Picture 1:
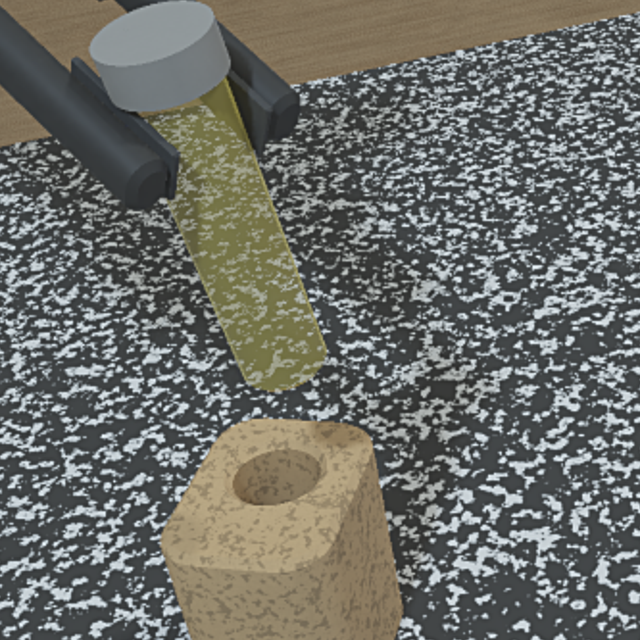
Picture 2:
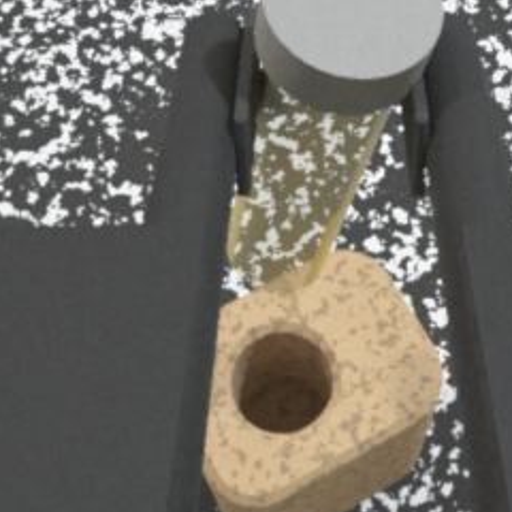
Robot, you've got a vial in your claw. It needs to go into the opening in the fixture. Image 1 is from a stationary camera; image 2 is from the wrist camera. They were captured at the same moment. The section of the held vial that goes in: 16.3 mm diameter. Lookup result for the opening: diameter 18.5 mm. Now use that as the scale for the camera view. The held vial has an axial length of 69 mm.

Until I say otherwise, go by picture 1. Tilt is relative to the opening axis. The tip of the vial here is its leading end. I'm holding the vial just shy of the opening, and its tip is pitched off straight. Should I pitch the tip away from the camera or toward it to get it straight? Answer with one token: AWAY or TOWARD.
TOWARD

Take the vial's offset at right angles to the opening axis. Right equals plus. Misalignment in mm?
6.8 mm

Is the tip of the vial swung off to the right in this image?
Yes.

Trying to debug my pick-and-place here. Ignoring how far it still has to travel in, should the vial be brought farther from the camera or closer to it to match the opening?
Farther

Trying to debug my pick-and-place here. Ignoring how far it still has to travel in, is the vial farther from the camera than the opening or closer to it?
Closer

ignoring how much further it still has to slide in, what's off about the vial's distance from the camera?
it's too close
